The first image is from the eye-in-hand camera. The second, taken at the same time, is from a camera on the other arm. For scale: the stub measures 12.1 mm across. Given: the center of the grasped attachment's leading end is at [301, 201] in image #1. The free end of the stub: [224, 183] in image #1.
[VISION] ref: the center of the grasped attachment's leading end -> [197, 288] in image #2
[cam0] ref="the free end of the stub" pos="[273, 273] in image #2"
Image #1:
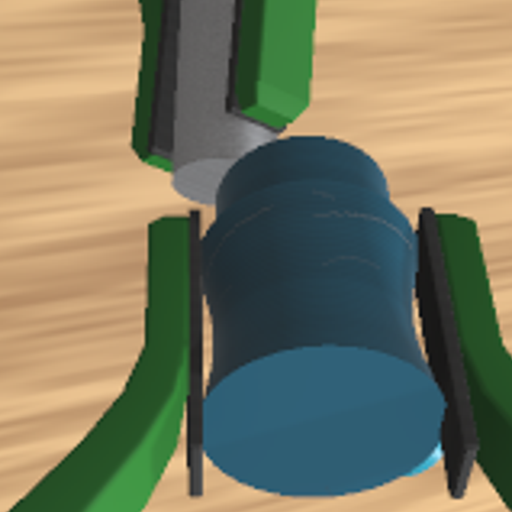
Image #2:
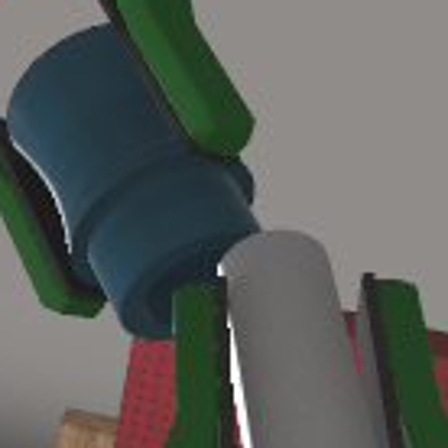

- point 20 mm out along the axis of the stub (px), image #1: [218, 350]
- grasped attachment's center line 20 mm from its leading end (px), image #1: [313, 339]
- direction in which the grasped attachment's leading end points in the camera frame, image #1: [0.03, -0.74, 0.67]
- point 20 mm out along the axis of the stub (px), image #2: [249, 158]
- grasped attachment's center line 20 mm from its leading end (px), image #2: [129, 161]
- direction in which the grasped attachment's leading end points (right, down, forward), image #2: [0.39, 0.80, -0.46]
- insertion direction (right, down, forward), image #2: [0.07, 0.74, -0.66]
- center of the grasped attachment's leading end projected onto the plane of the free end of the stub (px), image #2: [200, 310]
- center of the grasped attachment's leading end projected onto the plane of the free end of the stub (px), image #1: [301, 172]
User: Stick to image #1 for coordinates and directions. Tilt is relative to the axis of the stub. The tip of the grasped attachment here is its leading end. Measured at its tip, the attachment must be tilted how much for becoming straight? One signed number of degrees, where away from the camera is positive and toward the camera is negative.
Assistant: -21.6°
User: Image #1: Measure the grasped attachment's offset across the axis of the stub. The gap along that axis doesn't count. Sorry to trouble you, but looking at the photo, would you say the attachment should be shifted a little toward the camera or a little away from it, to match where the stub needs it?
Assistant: away
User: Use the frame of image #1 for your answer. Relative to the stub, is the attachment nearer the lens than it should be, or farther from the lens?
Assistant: Nearer
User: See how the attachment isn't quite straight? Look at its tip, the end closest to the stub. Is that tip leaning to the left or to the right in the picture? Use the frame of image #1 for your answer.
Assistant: Left
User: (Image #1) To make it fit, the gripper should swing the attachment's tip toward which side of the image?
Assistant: Right
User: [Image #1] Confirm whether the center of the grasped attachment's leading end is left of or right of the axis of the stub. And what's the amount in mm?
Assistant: 9 mm right
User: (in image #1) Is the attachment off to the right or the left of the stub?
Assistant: It's off to the right.
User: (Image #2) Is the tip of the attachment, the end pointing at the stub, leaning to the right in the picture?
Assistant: Yes
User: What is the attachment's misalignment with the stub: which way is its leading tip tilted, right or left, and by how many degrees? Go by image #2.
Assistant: Right, 16.5 degrees
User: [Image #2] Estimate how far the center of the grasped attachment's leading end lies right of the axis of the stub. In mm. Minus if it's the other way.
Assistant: -8
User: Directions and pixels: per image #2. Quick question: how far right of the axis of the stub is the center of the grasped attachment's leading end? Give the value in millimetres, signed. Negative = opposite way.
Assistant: -8
